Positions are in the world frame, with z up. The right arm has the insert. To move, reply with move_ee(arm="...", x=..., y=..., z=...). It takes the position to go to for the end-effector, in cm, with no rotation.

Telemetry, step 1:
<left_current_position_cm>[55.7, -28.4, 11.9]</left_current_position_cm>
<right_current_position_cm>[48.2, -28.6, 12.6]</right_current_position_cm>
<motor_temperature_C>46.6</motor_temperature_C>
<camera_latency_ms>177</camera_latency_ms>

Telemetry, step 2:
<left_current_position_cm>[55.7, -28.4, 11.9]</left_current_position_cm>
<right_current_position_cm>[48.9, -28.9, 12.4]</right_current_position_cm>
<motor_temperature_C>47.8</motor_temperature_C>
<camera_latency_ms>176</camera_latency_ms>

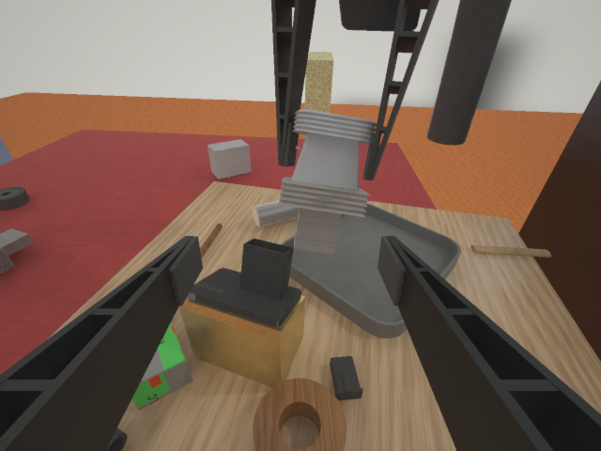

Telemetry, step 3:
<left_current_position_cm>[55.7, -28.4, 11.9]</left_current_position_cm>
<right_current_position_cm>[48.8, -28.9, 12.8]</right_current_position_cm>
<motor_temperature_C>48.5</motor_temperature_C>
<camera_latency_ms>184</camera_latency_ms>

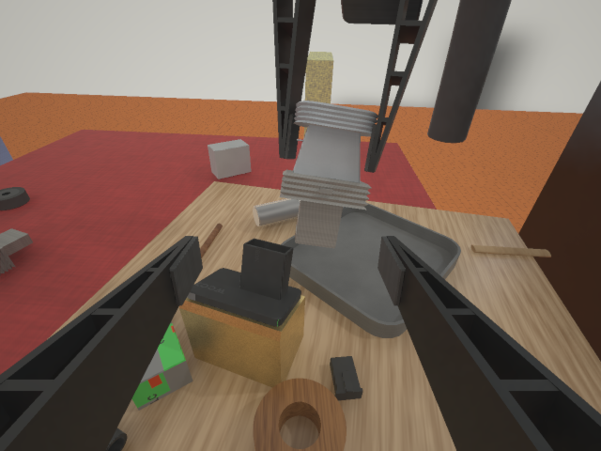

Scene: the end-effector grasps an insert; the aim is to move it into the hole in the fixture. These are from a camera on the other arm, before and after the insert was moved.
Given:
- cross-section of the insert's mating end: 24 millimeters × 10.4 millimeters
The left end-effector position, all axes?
[55.7, -28.4, 11.9]
